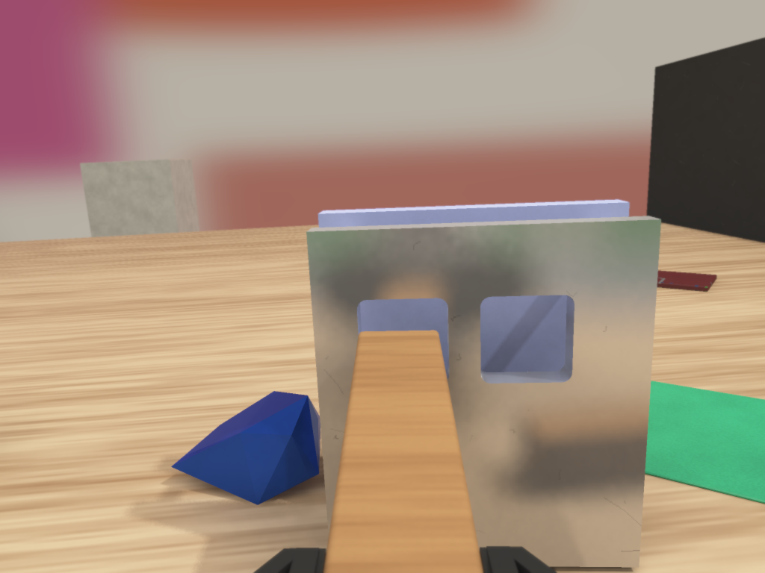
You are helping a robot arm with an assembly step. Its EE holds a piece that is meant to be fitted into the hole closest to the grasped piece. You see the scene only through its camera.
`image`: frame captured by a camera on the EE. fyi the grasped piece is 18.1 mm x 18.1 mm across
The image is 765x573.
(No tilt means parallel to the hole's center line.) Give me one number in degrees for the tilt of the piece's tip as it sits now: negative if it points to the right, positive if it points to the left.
+3°
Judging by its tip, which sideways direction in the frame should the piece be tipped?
Right
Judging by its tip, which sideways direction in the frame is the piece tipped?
Left
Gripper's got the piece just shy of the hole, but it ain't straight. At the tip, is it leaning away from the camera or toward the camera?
Toward
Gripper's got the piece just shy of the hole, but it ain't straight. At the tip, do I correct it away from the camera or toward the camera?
Away
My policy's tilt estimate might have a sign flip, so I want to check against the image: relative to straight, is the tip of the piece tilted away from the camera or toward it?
The tip is tilted toward the camera.
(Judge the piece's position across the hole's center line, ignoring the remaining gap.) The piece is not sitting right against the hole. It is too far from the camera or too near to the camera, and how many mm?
Too far from the camera, by 5.6 mm.
